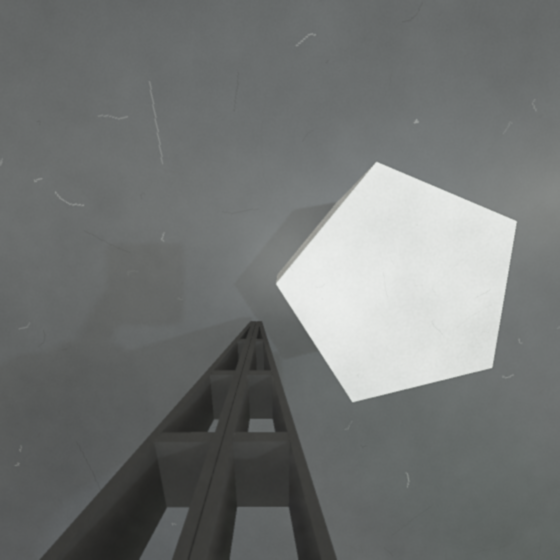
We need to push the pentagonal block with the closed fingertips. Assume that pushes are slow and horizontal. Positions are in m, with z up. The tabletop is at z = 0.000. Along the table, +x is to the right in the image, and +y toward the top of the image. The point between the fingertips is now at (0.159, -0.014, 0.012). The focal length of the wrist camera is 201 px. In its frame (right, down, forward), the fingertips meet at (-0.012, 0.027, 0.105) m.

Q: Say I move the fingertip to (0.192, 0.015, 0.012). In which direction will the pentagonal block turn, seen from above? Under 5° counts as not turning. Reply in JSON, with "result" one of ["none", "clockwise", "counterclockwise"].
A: {"result": "clockwise"}
